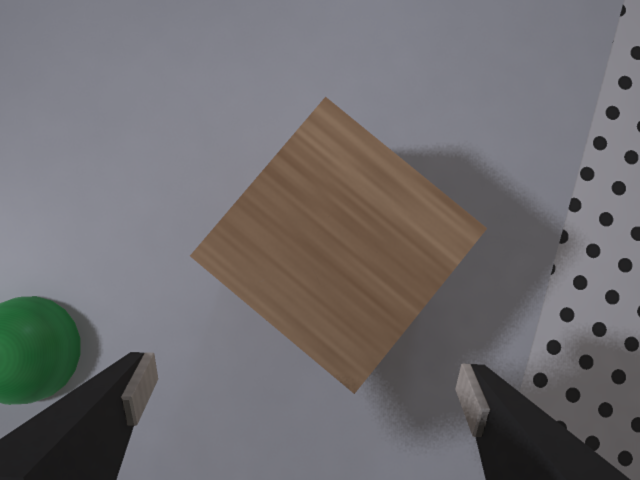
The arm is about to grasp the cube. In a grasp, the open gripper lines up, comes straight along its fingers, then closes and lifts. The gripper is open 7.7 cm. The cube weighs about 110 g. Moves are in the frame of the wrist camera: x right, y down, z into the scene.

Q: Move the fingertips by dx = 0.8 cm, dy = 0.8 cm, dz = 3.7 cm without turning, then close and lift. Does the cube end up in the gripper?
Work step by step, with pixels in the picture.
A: Open fingertips: [222, 357] and [447, 365]
Their height above the table: 2.3 cm
Way in: clear.
The fingers overlap it by 1.0 cm from their tips.
They meet a corner or a slope.
That's too steep for friction to hold.
Answer: No
